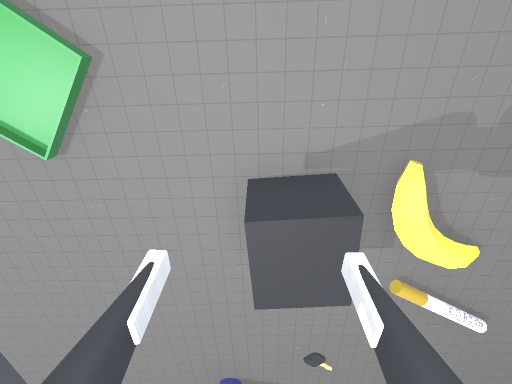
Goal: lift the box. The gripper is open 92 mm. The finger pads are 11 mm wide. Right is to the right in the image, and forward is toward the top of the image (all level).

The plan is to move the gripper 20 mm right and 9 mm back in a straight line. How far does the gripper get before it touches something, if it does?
All the way
